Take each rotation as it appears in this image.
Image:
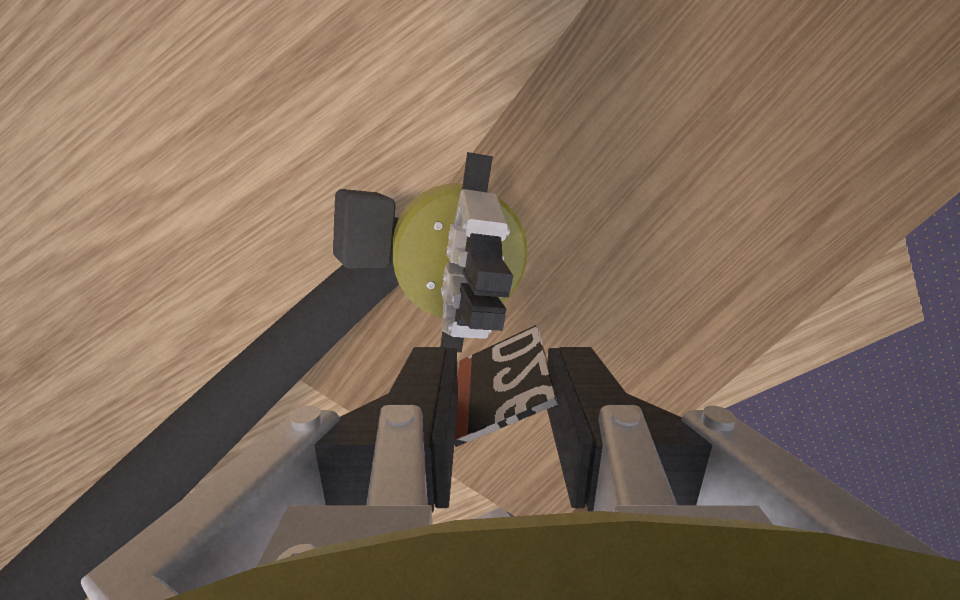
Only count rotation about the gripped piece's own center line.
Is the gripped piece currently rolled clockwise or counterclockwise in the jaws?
counterclockwise
